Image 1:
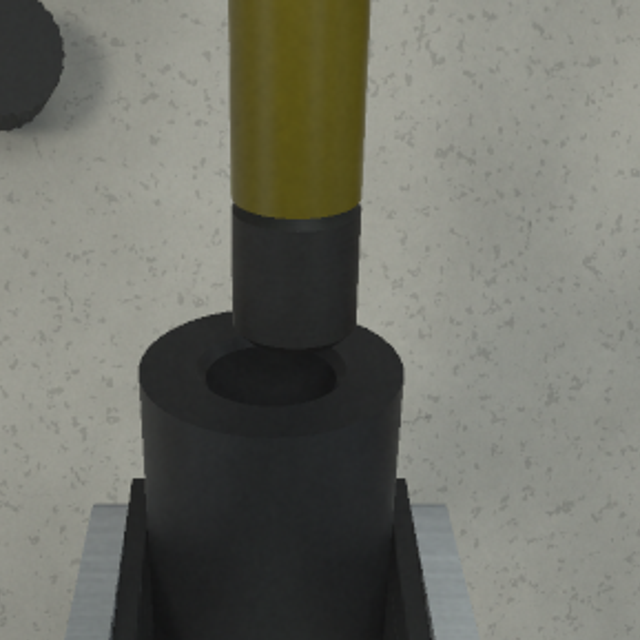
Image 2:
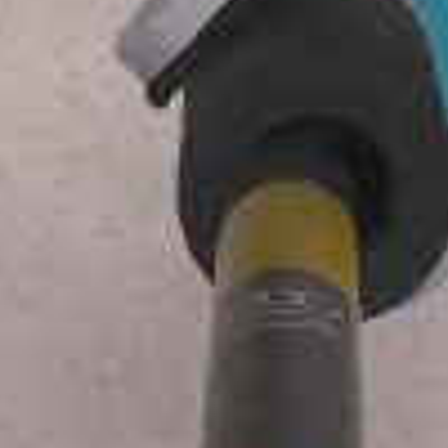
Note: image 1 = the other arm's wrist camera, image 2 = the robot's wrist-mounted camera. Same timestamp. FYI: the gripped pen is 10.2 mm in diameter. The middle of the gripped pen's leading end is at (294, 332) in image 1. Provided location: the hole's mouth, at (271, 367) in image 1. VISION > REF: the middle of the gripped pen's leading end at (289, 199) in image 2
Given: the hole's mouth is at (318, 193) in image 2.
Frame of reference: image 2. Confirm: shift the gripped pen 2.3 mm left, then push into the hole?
Not yet. That move goes the wrong way. Move the gripped pen 2.3 mm right. Then slide it straight in.
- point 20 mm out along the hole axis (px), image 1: (273, 128)
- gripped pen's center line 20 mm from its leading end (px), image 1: (298, 83)
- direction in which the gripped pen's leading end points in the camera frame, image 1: [0.00, 0.80, 0.59]
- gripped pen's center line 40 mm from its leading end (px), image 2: (283, 396)
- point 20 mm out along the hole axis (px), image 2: (323, 274)
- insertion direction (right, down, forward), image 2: [0.00, -0.50, 0.87]
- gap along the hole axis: 2.6 mm
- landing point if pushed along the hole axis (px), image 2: (288, 189)
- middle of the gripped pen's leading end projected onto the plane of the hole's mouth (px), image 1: (293, 360)
